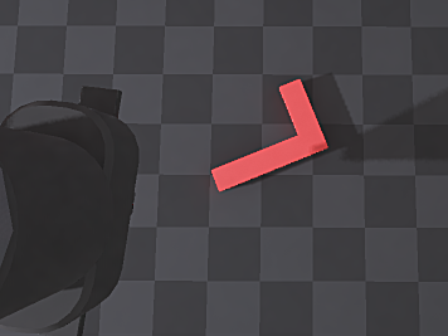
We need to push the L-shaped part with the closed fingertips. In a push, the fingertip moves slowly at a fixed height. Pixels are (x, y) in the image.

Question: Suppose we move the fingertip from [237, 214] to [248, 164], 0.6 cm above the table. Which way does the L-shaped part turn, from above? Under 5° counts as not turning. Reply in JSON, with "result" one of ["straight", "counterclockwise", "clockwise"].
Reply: {"result": "clockwise"}
